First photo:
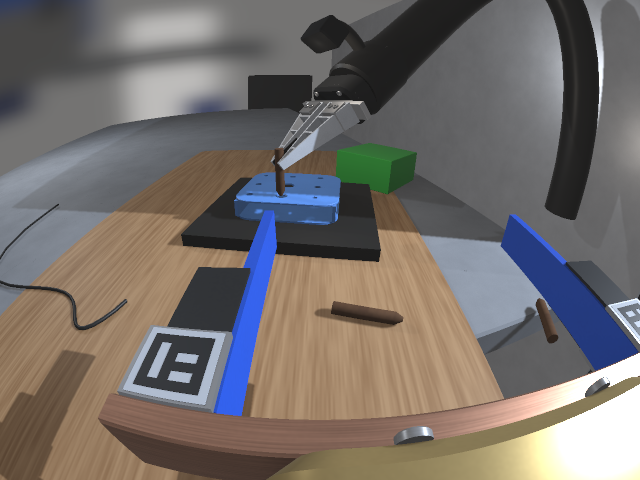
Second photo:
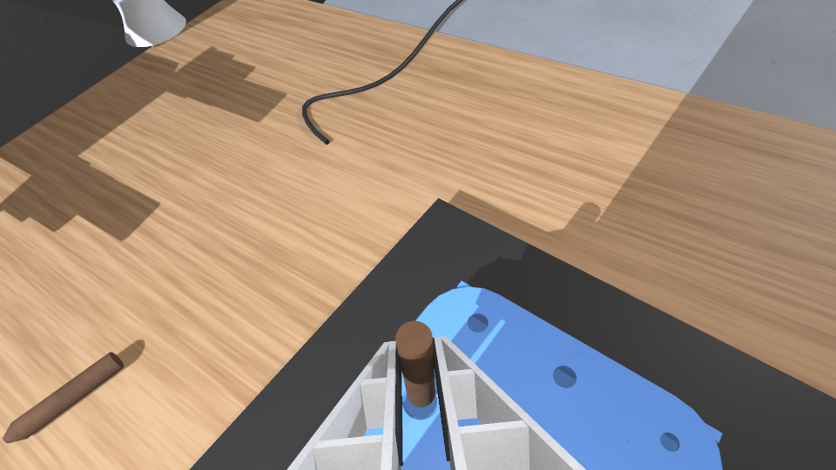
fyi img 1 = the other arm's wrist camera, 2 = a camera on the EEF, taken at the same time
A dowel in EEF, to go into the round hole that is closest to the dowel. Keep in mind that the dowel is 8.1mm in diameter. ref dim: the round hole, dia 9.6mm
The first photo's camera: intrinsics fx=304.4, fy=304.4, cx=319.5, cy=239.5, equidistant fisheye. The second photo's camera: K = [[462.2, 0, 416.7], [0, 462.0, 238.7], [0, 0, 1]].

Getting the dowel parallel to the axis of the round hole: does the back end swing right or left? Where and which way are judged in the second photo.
Left
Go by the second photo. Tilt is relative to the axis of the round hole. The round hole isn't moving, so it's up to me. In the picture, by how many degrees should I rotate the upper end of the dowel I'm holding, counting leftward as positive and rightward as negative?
3°
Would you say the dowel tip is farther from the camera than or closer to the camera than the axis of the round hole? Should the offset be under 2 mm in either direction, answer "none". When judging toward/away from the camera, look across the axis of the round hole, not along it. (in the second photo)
none
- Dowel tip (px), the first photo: [280, 195]
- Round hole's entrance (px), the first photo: [281, 195]
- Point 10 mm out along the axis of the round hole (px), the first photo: [281, 185]
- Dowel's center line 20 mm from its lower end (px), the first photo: [279, 174]
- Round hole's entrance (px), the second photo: [420, 400]
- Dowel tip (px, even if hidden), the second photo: [421, 398]
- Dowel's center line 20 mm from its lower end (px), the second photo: [418, 374]
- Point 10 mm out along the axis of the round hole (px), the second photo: [417, 389]
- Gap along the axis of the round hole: 0.2 mm
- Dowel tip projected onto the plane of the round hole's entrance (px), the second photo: [421, 398]
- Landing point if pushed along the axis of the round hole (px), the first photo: [280, 195]
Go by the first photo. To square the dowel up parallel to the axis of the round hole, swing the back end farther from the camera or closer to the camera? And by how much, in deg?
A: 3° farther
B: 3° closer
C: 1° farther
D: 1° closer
B
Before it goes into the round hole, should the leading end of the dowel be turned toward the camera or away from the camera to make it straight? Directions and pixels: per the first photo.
away
